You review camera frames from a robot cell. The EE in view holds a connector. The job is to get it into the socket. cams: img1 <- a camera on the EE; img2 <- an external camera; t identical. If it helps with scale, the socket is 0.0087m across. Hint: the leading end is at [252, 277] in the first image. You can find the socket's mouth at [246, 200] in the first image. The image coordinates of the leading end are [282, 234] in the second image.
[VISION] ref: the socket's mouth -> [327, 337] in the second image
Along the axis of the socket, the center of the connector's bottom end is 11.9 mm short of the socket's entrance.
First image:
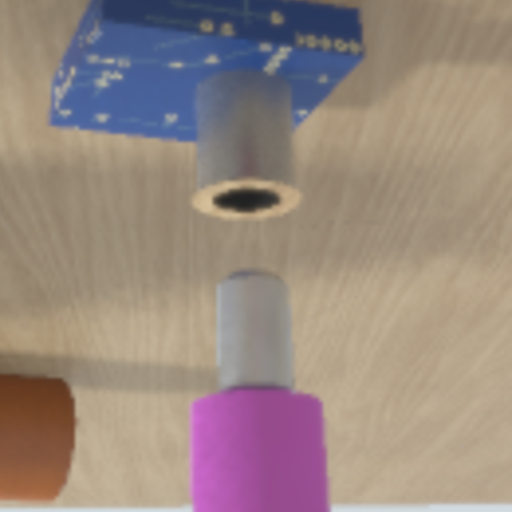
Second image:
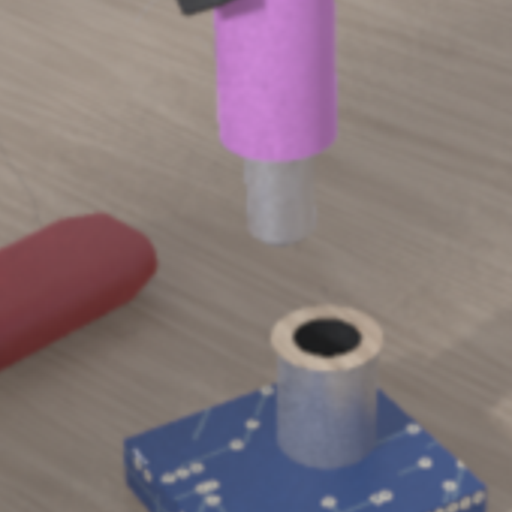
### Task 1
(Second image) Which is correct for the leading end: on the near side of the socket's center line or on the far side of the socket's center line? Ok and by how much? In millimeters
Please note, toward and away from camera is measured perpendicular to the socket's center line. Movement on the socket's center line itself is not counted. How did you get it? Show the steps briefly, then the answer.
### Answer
The second image: leading end at [282, 234], socket at [327, 337]
The first image: leading end at [252, 277], socket at [246, 200]
Let g be the gap along the axis, d the offset away from the second image's camera, and s the offset to the right in the second image
s ≈ -5.5 mm
In the second image it looks 12.4 mm out along the axis: 0.82 g + 0.57 d + 0.01 s = 12.4
In the first image it looks 8.7 mm out along the axis: 0.94 g - 0.21 d + 0.27 s = 8.7
Solving: g = 11.9 mm, d = 4.7 mm
Answer: far side, 4.7 mm
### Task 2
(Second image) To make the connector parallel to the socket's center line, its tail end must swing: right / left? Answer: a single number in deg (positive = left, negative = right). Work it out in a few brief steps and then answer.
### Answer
Leading end at [282, 234]
30 mm back along its center line: [274, 11]
If it were straight, that would be at [280, 13]
The difference has a component of 5.6 px left
At about 8.6 px/mm, that's 5.6 / 8.6 = 0.7 mm
Its tail end leans asin(0.7 / 30) = 1° that way, so its leading end points right
Answer: -1
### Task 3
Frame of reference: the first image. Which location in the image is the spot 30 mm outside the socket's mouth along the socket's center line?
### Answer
[255, 458]
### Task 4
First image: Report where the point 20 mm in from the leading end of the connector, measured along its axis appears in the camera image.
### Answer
[259, 465]
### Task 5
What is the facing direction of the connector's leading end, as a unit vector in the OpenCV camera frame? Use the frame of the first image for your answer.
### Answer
[-0.01, -0.83, 0.55]
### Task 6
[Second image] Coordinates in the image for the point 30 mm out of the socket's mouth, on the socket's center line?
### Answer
[327, 122]
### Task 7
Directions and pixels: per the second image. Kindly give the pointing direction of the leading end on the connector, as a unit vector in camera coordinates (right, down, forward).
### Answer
[0.03, 0.91, 0.40]
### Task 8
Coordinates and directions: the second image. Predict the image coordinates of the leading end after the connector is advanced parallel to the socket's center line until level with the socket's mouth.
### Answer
[283, 316]
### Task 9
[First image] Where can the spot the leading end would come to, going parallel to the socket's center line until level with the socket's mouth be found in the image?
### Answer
[249, 178]
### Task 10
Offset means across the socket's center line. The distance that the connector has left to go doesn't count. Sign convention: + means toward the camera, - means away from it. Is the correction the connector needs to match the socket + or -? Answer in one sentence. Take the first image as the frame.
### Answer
The correction is -.
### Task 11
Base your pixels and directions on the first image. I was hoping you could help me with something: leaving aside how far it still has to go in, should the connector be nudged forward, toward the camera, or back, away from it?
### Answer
back
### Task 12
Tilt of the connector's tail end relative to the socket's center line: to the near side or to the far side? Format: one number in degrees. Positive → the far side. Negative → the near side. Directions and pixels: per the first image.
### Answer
-2
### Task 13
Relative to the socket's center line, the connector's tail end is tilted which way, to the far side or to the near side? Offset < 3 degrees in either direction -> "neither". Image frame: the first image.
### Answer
neither
